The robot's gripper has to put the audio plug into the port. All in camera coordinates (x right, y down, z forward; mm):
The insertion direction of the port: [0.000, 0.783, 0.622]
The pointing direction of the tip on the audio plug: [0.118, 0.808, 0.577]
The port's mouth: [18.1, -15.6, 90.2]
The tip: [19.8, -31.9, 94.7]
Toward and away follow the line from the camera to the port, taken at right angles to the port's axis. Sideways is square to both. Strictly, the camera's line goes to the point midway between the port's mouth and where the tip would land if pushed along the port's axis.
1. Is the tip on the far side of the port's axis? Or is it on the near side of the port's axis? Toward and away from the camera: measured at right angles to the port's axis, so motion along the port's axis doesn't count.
far side
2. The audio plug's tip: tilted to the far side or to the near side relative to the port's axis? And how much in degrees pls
1° to the near side
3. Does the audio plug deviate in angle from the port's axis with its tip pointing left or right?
right
